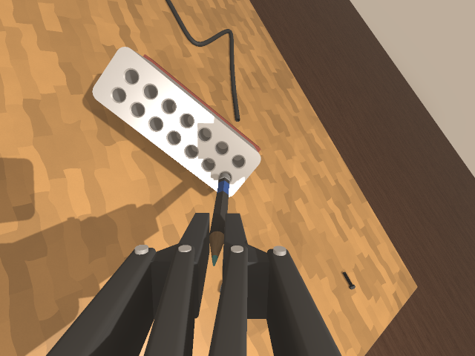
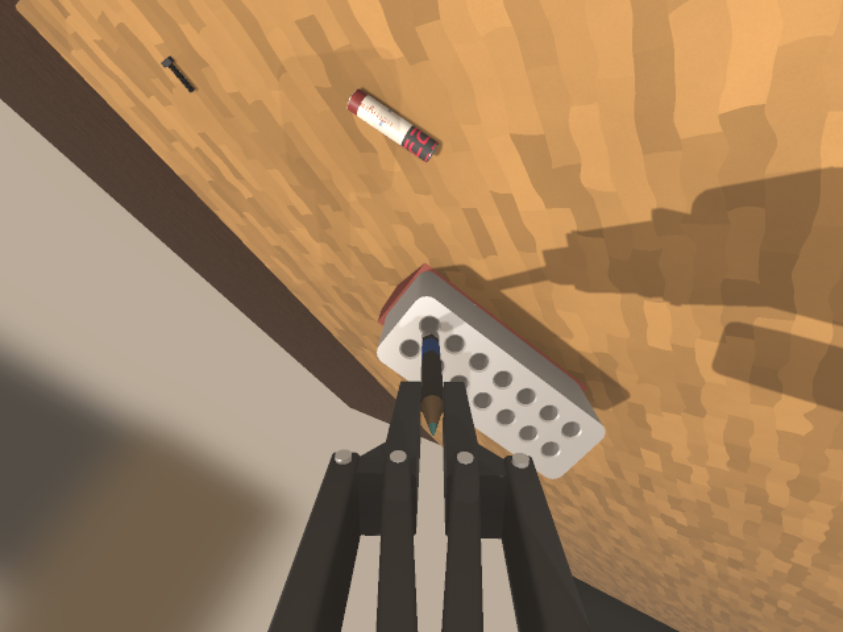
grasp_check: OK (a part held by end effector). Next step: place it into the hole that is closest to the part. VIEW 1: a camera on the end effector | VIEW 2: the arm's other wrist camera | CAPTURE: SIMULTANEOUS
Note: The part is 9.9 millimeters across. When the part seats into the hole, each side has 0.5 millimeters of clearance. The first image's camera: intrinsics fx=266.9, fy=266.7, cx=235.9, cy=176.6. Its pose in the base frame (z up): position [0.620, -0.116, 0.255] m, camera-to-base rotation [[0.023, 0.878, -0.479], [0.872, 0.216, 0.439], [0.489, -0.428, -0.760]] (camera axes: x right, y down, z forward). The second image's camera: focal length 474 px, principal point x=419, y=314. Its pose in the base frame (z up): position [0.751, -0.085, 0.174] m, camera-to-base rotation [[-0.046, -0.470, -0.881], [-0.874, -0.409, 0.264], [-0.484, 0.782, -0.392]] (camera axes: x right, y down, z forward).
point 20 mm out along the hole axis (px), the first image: x=224, y=183
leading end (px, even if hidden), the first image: x=224, y=178
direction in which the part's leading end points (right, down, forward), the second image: [0.01, -0.23, 0.97]
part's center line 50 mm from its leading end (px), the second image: x=431, y=367
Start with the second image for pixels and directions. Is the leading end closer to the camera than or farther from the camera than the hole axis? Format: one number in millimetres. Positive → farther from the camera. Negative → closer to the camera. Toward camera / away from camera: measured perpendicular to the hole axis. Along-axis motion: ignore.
+2.3
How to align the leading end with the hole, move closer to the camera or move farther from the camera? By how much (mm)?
closer, 2.3 mm
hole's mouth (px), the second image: x=429, y=326
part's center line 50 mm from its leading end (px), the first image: x=221, y=203
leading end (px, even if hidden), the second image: x=430, y=336
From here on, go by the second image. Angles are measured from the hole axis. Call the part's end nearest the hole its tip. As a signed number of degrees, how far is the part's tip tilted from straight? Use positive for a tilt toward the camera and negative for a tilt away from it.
-7°
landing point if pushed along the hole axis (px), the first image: x=224, y=175
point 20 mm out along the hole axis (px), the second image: x=429, y=339
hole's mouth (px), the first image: x=225, y=177
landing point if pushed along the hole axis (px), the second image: x=430, y=329
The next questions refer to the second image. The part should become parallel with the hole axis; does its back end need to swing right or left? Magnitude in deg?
left, 1°
